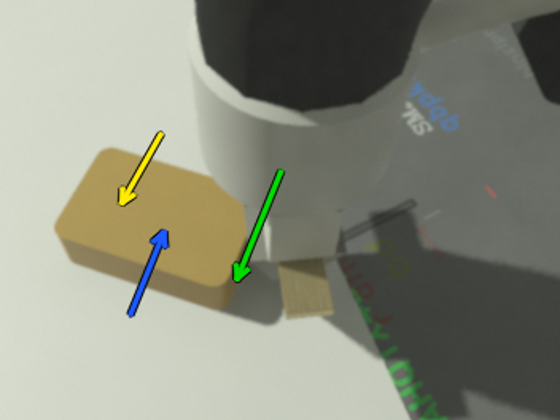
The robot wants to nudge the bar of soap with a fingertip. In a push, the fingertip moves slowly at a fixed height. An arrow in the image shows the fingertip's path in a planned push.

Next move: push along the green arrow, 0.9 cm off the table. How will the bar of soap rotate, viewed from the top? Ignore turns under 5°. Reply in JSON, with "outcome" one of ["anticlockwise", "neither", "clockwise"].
{"outcome": "clockwise"}
